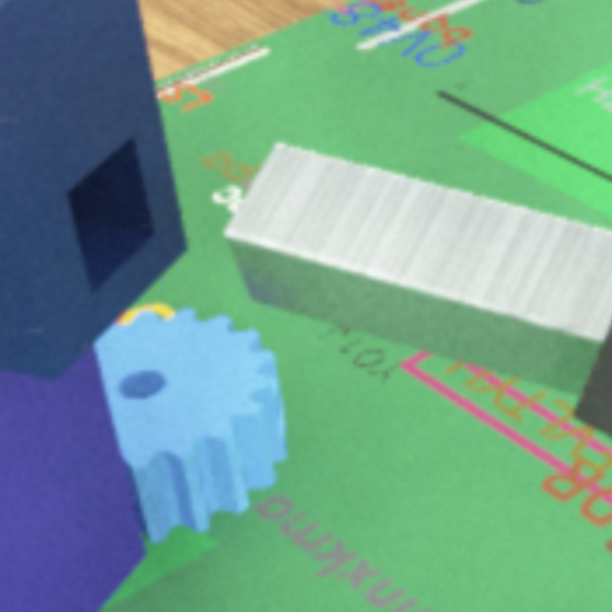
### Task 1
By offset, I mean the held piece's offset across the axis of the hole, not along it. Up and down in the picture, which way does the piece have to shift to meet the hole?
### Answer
Down
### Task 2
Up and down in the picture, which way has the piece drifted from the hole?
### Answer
Up
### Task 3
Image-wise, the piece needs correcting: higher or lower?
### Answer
Lower
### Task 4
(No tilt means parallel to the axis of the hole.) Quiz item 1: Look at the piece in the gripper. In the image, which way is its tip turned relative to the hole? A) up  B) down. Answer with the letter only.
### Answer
A
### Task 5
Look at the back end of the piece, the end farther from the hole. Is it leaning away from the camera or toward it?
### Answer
Away
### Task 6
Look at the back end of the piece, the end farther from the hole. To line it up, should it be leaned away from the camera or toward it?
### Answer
Toward it
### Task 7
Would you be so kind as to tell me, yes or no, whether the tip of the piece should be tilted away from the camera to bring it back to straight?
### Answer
Yes
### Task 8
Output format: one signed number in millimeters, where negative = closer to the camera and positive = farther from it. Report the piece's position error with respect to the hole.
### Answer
-2.2
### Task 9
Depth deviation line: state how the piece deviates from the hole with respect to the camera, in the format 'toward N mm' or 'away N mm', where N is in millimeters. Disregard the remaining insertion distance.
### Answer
toward 2.2 mm
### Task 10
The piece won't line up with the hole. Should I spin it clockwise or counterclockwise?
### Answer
Spin it 20° clockwise.
